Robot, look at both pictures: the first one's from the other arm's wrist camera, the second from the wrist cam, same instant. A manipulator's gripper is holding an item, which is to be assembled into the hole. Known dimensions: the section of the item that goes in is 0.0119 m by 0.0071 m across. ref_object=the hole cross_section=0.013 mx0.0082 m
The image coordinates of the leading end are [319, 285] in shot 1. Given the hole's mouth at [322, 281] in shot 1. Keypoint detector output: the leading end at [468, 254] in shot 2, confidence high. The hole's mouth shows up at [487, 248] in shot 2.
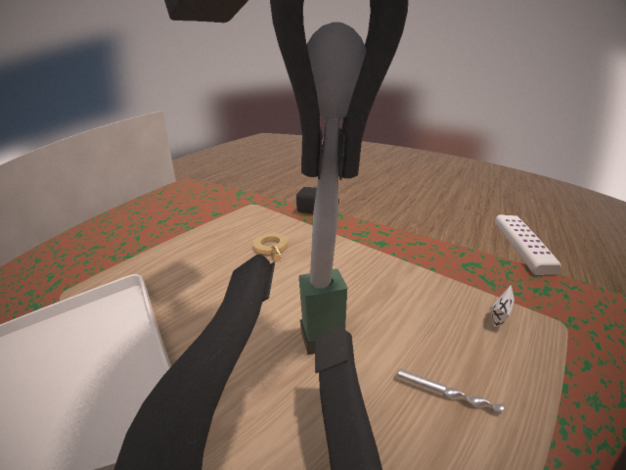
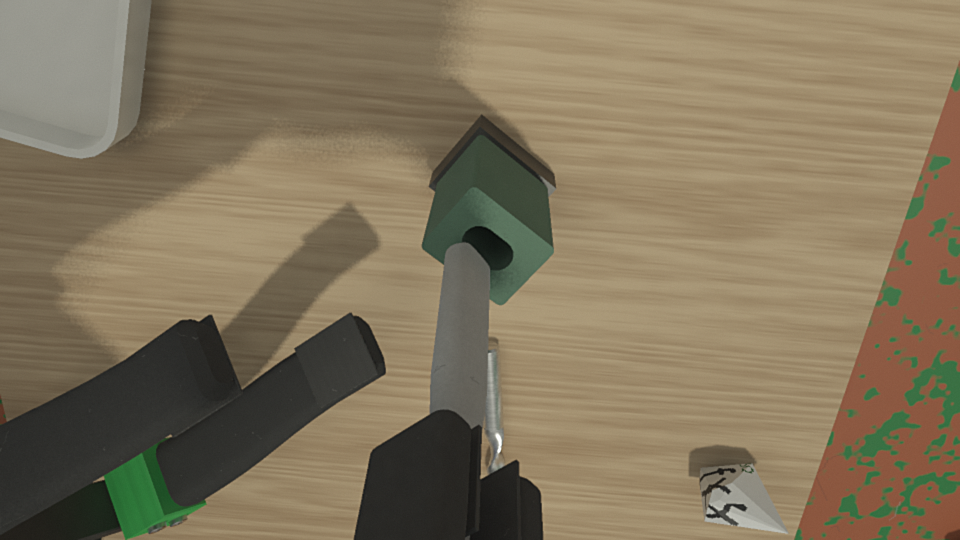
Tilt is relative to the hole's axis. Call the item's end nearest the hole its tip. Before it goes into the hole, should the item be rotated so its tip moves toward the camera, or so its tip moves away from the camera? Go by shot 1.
It should be rotated so its tip moves toward the camera.

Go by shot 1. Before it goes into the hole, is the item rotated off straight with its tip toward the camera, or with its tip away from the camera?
It's rotated with its tip away from the camera.

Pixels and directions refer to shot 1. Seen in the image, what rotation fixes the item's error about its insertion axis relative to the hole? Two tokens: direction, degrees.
anticlockwise 12

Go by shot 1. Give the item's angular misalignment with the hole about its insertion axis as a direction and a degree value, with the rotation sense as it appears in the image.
clockwise 12 deg

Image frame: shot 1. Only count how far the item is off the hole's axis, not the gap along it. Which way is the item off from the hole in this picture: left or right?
left

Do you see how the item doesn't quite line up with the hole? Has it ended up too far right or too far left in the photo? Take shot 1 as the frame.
It's ended up too far left.

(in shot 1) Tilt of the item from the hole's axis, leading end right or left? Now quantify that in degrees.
Left, 5°

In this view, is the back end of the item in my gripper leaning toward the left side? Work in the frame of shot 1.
No

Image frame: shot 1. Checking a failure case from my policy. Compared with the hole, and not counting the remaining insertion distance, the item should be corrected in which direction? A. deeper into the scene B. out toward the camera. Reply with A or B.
A
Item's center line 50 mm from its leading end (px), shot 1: [326, 205]
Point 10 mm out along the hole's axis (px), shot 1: [322, 267]
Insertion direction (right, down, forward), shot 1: [0.04, 0.88, 0.48]
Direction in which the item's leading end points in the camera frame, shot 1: [-0.04, 0.86, 0.51]
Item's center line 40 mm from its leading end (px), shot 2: [460, 366]
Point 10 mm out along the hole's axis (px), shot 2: [486, 268]
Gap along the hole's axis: 0 mm
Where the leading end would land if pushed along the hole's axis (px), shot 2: [468, 253]
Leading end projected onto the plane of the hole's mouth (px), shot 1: [320, 286]
